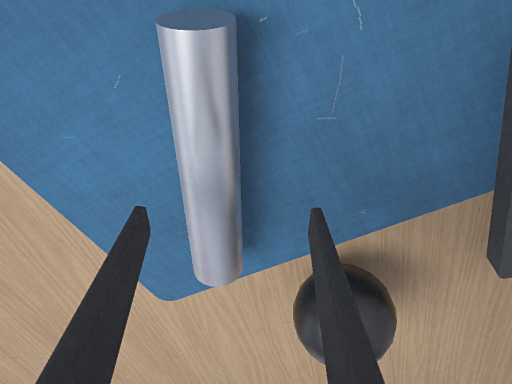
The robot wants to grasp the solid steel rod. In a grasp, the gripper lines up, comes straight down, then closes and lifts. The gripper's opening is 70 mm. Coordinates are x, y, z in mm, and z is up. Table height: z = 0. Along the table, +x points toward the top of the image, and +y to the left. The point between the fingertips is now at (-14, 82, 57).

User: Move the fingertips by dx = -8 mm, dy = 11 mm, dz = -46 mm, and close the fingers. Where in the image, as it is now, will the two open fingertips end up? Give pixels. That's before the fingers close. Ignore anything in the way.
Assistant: (149, 172) and (279, 173)

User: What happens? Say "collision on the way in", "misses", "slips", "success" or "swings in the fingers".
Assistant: success
